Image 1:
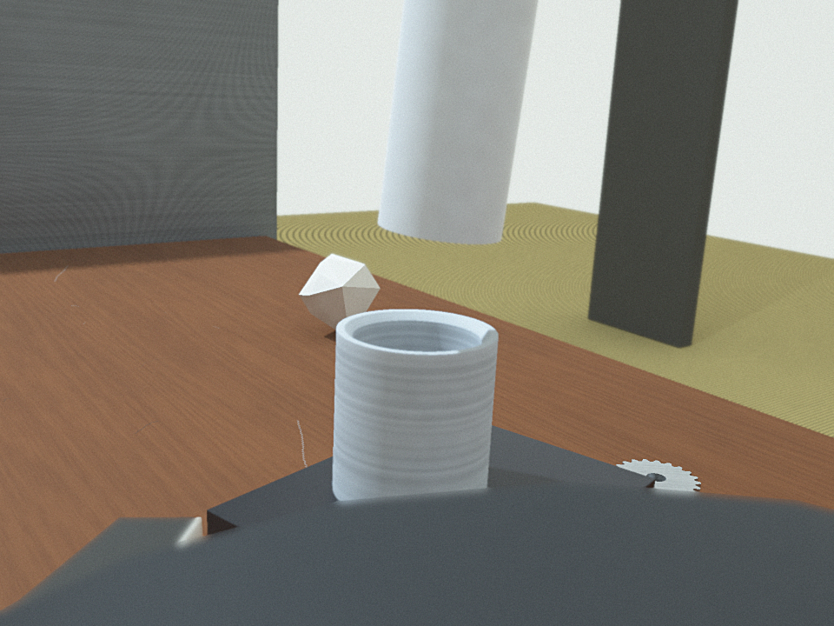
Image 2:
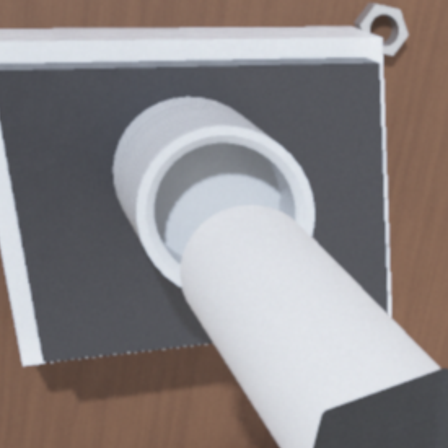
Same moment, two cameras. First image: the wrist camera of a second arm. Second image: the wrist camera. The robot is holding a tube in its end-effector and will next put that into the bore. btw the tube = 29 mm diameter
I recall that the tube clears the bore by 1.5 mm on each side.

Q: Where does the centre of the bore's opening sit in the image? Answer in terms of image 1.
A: [417, 329]
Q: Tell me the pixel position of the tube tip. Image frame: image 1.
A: [439, 230]
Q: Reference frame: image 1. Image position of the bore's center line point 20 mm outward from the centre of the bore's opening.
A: [421, 249]
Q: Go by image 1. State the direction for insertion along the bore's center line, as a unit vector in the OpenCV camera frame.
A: [-0.05, 0.97, 0.25]
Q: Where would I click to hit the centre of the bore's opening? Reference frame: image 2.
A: [228, 215]
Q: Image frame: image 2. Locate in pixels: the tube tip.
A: [250, 271]
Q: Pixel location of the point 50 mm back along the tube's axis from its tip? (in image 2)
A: [323, 363]
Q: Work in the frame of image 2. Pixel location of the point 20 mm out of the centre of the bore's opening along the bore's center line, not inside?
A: [247, 237]
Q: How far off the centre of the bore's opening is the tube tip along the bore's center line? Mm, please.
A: 25.6 mm
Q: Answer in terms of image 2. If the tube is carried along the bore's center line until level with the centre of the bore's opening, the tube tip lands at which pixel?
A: [226, 241]
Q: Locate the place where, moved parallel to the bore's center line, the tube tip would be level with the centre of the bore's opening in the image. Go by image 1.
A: [433, 335]
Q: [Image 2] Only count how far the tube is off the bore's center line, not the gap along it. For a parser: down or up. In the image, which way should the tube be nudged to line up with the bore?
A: up
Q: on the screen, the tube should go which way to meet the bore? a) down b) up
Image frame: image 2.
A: b
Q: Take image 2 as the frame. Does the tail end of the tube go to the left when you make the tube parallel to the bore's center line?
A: yes
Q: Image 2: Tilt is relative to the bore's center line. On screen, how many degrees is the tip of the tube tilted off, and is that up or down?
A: 4°, up
